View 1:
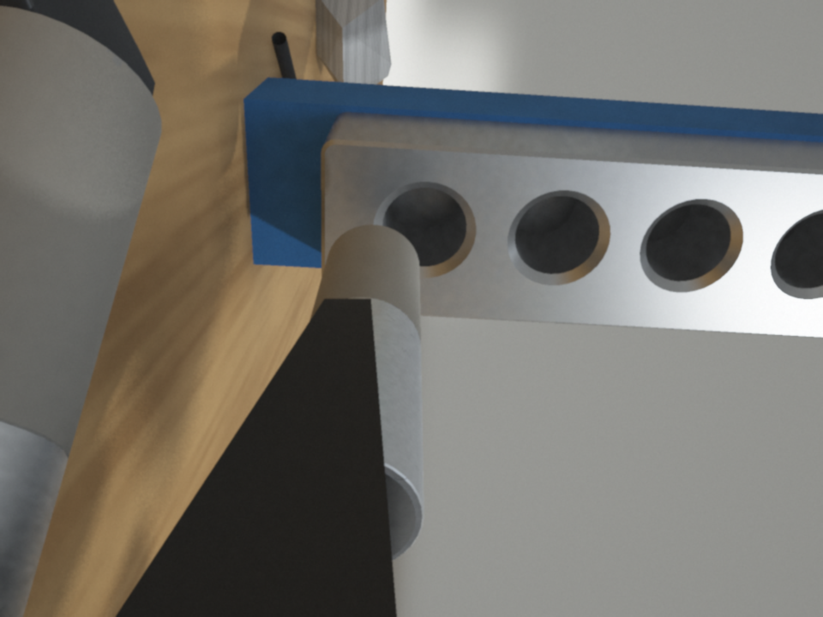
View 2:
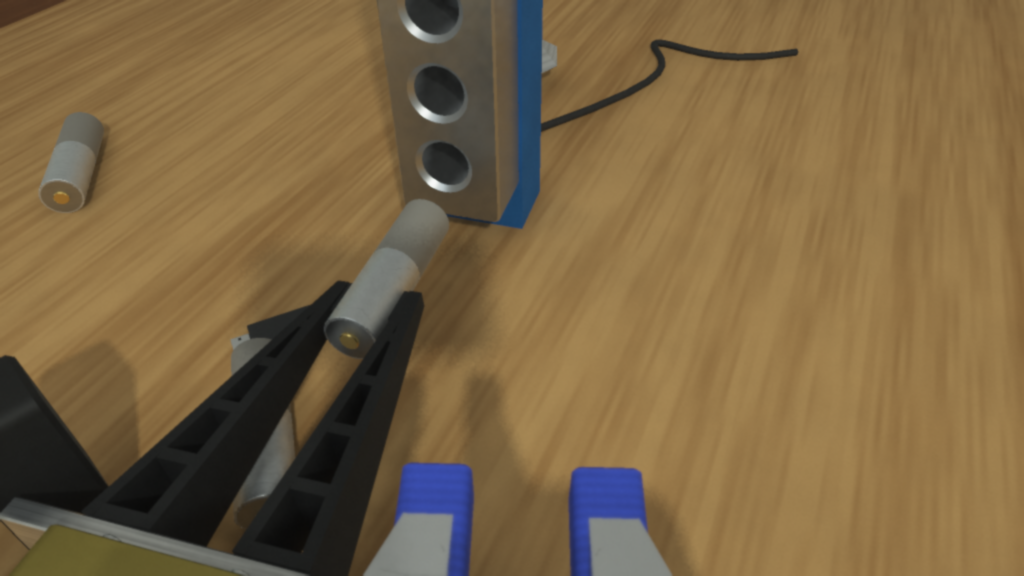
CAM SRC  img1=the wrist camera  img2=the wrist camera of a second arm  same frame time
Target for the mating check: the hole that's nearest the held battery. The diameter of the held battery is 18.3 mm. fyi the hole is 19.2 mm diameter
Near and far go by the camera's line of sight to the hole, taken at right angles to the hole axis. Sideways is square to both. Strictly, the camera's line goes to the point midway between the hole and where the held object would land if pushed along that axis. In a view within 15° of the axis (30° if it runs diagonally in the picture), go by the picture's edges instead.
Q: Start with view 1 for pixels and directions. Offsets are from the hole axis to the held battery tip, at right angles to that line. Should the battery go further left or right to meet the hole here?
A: right
